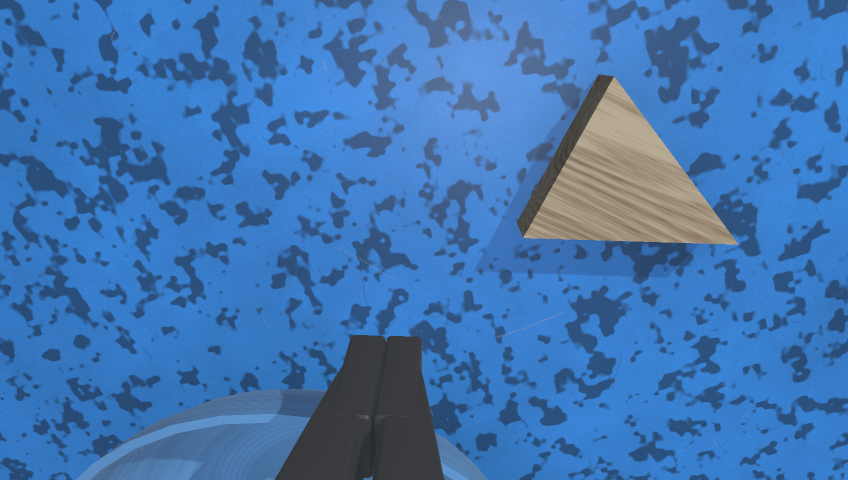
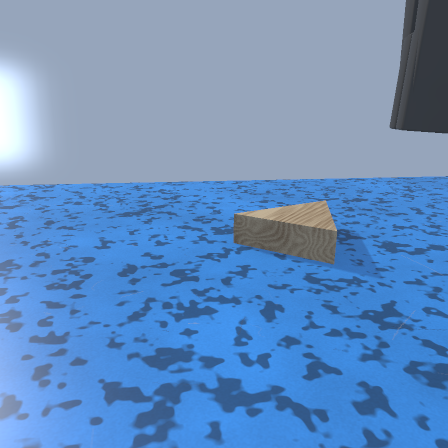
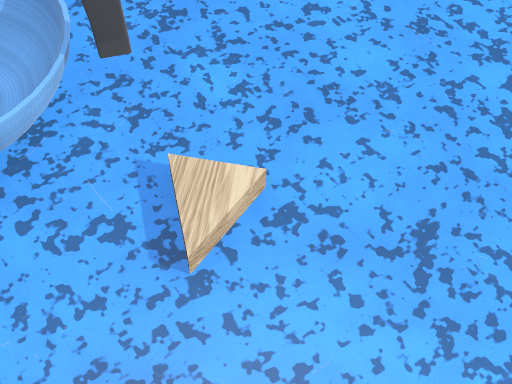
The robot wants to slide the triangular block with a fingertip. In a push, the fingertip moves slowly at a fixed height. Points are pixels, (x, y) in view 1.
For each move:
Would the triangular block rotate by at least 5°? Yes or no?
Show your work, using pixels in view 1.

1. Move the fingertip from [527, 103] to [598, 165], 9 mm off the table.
Center of mass: [617, 183]
Looking along the push, its line passes 1 mm left of the center of mass.
That leaves almost no lever to turn it.
Answer: No
